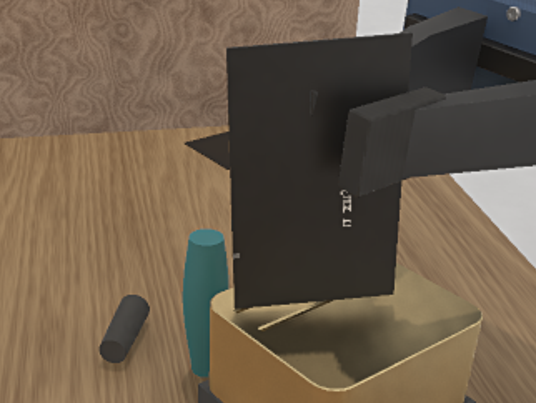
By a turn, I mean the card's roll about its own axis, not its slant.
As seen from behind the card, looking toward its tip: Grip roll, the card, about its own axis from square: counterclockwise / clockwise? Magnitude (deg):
30° clockwise

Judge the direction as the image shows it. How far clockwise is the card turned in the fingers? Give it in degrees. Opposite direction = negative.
30
